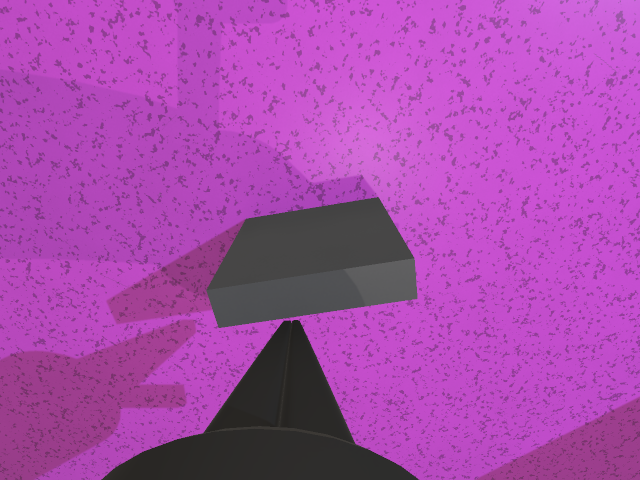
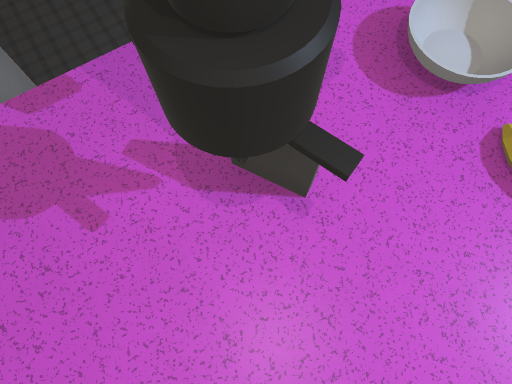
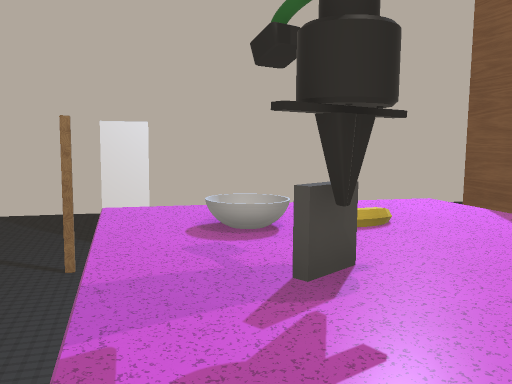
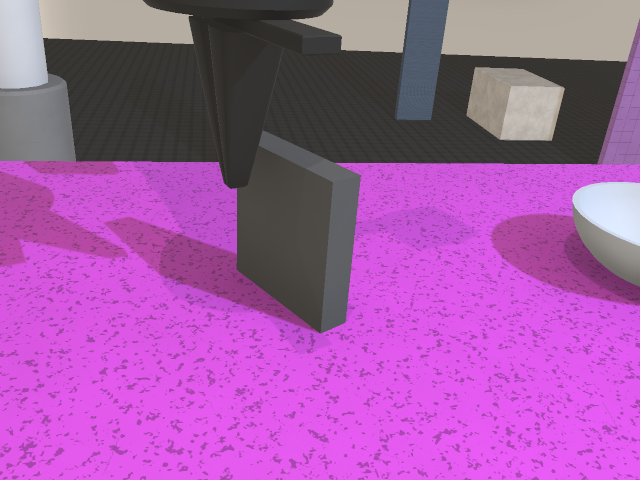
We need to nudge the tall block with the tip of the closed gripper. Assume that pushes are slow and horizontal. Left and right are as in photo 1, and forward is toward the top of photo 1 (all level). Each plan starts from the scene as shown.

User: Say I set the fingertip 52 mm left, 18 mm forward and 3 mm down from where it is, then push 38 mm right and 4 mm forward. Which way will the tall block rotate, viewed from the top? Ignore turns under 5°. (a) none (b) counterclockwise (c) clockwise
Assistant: a

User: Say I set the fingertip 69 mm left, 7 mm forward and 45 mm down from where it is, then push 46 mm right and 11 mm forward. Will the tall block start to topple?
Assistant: No.

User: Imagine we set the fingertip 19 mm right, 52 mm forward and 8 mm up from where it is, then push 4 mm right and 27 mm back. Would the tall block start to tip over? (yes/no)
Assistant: yes

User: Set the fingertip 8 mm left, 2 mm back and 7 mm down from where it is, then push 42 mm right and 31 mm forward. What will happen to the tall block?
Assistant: It starts to tip over.

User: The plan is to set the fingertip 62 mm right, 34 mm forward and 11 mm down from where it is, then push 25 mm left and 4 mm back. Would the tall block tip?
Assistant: No.
